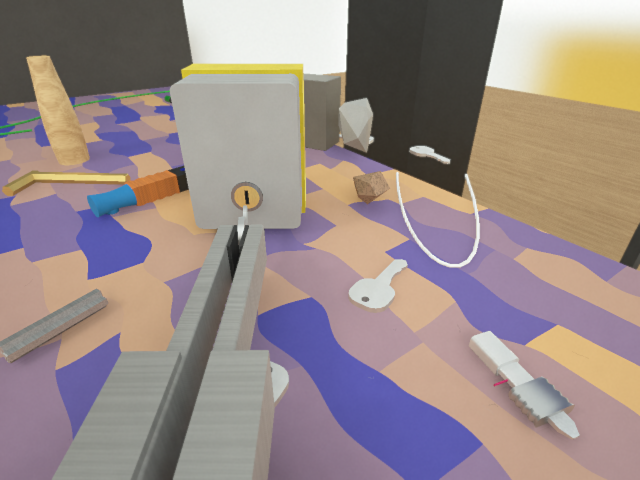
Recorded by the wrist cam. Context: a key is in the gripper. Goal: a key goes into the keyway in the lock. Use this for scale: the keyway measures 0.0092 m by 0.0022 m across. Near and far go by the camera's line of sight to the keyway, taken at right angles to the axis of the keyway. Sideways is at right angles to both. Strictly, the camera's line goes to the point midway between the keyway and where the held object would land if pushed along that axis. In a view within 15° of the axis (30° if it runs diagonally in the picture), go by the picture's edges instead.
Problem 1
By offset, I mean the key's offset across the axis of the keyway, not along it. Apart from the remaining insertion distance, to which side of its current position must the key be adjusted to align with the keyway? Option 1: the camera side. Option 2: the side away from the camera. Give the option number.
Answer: 1
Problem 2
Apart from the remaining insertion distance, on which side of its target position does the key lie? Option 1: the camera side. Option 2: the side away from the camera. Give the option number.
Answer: 2
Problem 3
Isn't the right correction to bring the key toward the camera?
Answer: Yes
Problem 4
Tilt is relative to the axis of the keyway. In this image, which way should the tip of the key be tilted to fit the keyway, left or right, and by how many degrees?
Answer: Right, 6 degrees
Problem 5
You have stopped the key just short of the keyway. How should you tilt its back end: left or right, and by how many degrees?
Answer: Left, 6°
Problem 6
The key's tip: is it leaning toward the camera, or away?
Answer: away
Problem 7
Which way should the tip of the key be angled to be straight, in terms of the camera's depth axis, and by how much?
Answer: Toward the camera, 5°
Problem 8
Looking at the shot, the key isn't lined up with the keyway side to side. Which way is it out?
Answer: Right
